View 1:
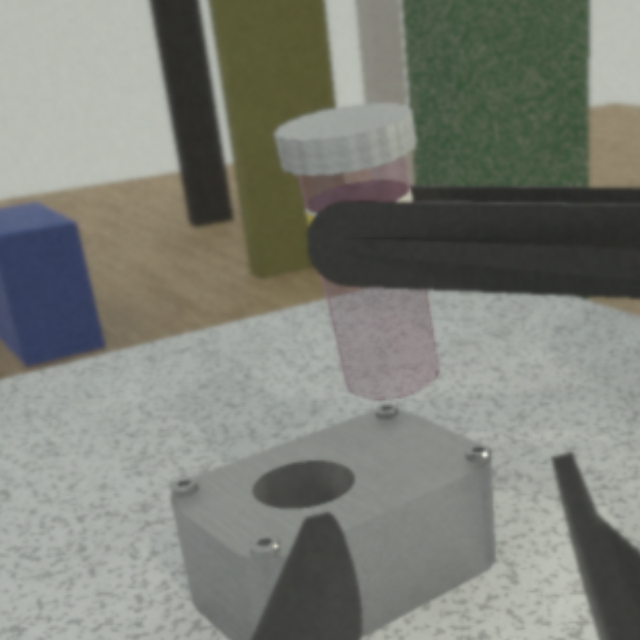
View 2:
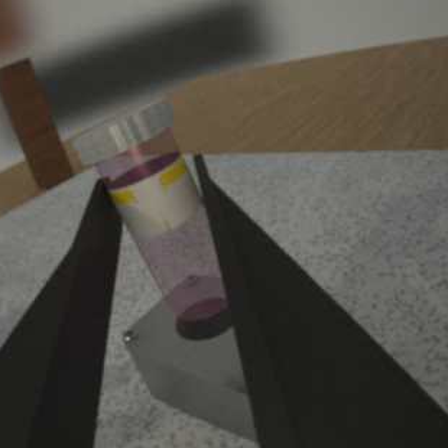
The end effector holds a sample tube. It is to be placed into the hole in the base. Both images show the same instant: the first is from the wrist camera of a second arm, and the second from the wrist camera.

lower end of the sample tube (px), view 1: (393, 378)
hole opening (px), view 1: (303, 483)
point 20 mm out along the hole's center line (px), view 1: (293, 409)
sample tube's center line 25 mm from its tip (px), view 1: (373, 279)
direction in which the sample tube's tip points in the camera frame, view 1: [0.14, 0.84, 0.52]
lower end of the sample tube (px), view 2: (206, 298)
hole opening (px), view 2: (206, 318)
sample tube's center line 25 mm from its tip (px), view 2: (172, 229)
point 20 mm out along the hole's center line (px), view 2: (191, 276)
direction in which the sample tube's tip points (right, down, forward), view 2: [0.42, 0.89, 0.16]
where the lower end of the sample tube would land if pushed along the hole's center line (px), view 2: (227, 355)
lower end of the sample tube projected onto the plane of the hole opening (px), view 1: (402, 474)

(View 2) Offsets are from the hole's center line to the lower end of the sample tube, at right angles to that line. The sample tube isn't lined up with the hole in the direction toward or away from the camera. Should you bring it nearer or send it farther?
Farther

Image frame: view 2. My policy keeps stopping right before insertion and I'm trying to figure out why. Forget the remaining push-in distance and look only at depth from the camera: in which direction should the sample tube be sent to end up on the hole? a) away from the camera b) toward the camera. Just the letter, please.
a

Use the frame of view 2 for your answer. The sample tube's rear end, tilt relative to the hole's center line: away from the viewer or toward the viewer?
away

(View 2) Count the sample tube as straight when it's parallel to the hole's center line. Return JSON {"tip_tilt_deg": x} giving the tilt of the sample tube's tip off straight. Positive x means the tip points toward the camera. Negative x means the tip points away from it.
{"tip_tilt_deg": 5}

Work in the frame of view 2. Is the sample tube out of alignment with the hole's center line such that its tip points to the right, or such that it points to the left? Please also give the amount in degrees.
6 degrees right

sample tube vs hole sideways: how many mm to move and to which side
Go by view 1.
24.2 mm, left
